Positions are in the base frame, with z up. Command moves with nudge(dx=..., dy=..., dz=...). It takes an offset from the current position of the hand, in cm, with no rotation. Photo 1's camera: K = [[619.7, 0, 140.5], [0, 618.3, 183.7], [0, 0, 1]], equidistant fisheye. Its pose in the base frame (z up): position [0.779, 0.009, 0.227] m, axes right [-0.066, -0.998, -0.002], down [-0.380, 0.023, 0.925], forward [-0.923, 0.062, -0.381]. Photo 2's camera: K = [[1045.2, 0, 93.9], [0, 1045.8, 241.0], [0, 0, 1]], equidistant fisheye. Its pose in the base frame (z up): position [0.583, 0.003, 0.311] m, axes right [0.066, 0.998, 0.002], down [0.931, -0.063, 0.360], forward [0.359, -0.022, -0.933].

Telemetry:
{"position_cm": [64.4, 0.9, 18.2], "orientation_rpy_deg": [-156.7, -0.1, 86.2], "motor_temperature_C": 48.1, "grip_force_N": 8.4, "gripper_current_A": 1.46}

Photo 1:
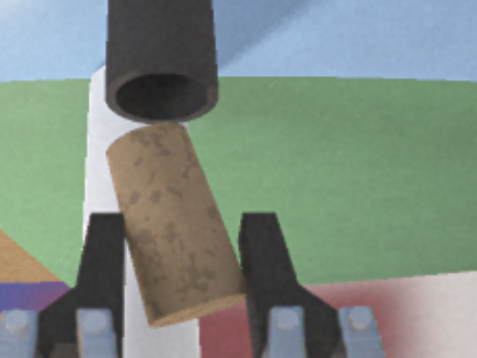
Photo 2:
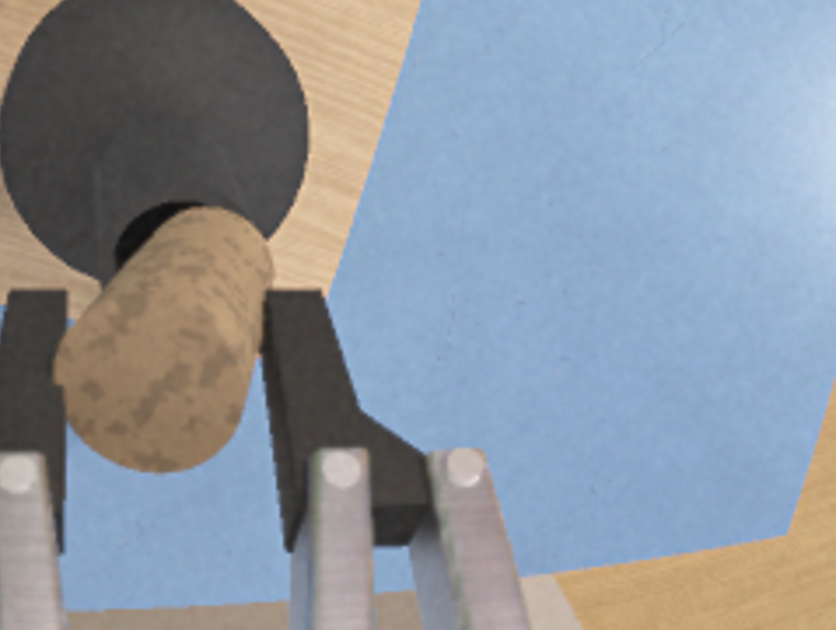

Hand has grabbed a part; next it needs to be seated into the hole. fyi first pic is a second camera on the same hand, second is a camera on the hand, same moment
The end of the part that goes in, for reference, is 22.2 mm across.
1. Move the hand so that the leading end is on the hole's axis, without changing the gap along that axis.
nudge(dx=0.3, dy=-0.4, dz=0.0)
